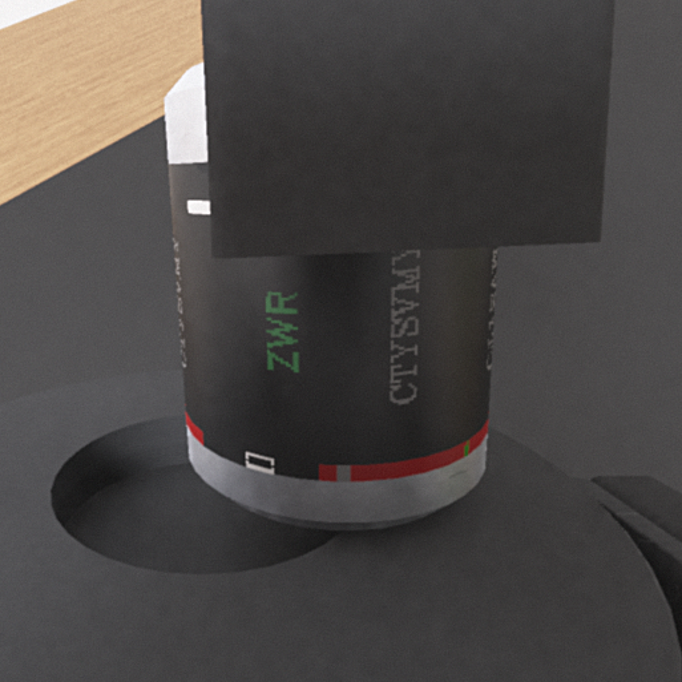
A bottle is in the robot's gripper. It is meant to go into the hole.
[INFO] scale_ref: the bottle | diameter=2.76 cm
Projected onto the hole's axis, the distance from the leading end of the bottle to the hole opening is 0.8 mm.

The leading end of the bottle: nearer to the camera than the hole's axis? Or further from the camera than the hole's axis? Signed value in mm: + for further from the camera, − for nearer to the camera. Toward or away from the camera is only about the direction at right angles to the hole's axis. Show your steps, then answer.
Leading end at (330, 459), hole at (206, 474)
Gap along the axis ≈ 0.8 mm
Pushed straight in, it lands at (330, 466)
Its miss has a component of 12.1 px further from the camera
Scale that way ≈ 5.06 px/mm
Offset = 12.1 / 5.06 = 2.4 mm
Answer: 2.4
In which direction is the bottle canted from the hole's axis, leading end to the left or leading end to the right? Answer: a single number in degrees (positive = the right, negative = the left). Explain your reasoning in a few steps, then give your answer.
Leading end at (330, 459)
20 mm back along its center line: (328, 257)
If it were straight, that would be at (336, 256)
The difference has a component of 8.8 px to the left
At about 11.25 px/mm, that's 8.8 / 11.25 = 0.8 mm
Its back end leans asin(0.8 / 20) = 2° that way, so its leading end points to the right
Answer: 2
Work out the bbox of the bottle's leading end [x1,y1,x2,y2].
[210, 411, 459, 530]
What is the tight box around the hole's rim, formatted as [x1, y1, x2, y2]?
[50, 413, 361, 574]
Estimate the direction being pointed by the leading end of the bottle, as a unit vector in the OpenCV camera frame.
[0.06, 0.97, 0.23]
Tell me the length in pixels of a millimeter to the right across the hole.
10.3
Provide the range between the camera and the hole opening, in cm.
6.1 cm
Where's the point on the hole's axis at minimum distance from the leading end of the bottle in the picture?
(206, 467)
